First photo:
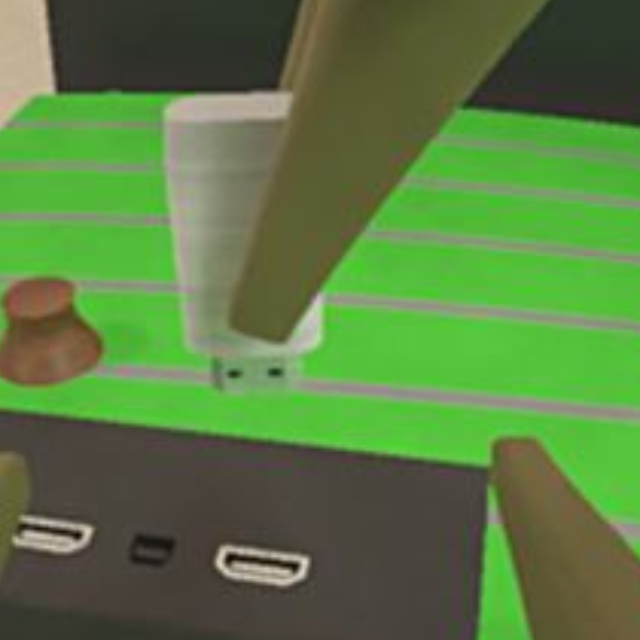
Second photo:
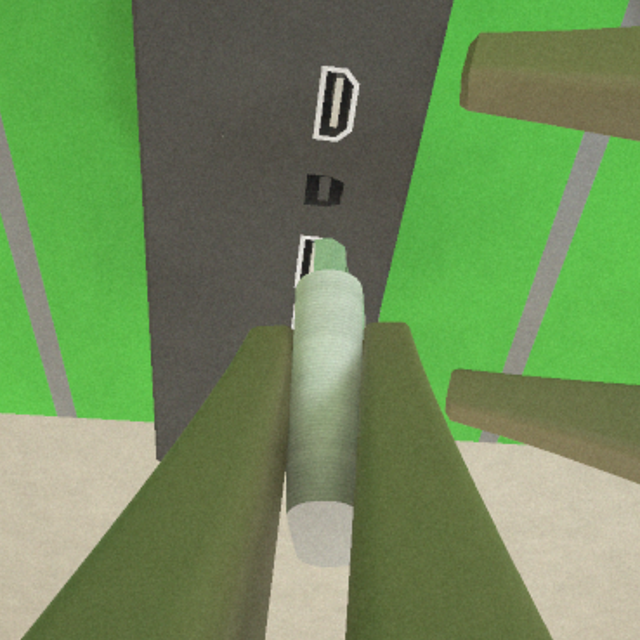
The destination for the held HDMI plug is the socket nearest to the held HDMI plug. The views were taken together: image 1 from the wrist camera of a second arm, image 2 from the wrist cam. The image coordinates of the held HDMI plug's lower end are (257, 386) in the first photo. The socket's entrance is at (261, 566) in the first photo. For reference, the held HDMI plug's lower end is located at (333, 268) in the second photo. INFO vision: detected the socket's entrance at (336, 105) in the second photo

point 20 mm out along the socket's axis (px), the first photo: (257, 487)
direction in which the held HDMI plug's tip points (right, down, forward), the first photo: [0.03, 0.73, 0.68]
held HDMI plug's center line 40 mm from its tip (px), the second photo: (328, 490)
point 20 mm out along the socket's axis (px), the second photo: (333, 176)
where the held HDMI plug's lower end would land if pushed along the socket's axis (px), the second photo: (340, 103)
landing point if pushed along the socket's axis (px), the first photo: (263, 569)

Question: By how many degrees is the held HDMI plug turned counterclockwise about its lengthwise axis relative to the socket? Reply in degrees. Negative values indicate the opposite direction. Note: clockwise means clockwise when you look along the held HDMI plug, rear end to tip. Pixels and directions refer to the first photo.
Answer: 11

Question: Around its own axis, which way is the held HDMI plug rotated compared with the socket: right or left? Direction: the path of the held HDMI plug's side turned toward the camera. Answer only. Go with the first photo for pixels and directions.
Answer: right

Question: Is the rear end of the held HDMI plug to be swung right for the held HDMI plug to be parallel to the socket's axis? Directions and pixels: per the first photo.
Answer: yes

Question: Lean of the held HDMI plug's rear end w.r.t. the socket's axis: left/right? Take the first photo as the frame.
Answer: left

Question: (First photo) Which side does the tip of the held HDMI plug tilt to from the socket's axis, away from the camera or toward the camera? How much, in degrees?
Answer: away, 1°
